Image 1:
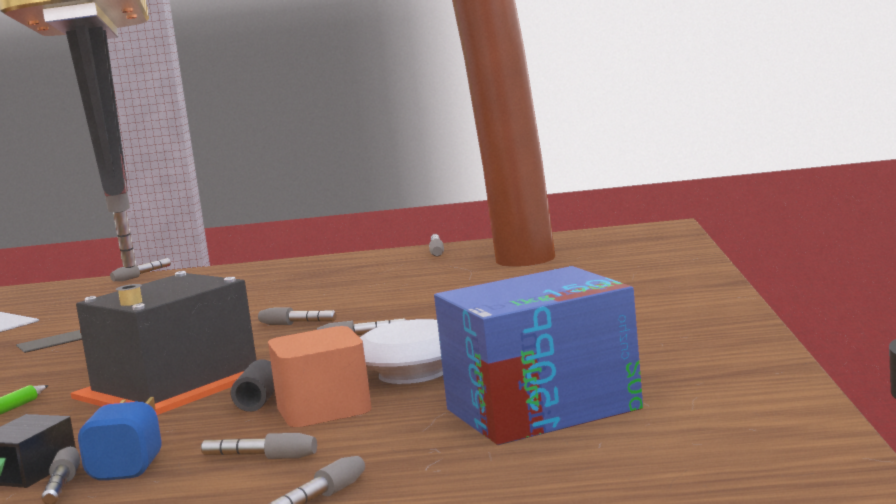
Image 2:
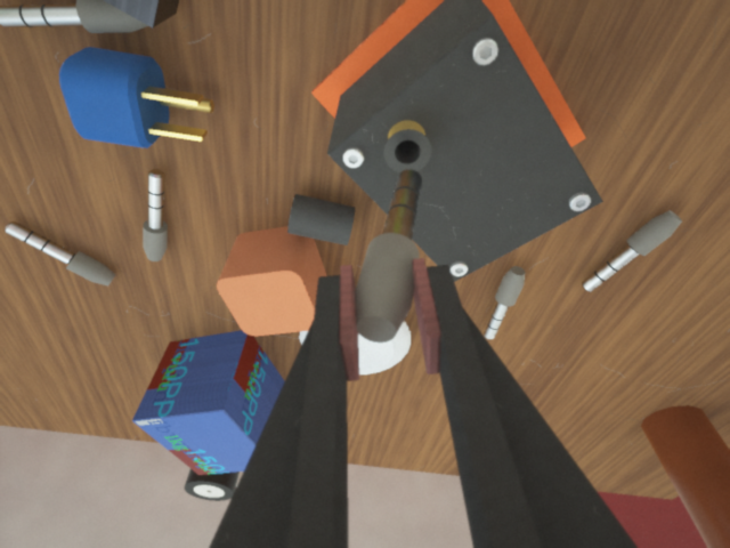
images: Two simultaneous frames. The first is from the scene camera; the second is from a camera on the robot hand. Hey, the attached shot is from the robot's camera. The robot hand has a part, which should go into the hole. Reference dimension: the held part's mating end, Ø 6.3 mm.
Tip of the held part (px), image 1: (129, 266)
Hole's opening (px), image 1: (128, 287)
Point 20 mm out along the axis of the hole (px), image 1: (122, 247)
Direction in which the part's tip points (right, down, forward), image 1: [0.09, 0.94, 0.34]
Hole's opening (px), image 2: (407, 152)
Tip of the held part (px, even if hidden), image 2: (409, 178)
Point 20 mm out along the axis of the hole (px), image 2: (410, 192)
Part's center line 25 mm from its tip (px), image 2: (396, 238)
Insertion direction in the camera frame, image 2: [0.04, -0.67, 0.74]
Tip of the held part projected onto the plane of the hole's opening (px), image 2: (408, 159)
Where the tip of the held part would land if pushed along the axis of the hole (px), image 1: (133, 286)
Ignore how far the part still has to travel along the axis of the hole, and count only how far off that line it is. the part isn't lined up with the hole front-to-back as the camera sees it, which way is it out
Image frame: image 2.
back, away from the camera
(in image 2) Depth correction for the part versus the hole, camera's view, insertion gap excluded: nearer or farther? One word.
nearer
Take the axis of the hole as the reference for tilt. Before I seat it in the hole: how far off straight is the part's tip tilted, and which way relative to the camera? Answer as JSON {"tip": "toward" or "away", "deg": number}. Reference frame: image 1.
{"tip": "away", "deg": 8.6}
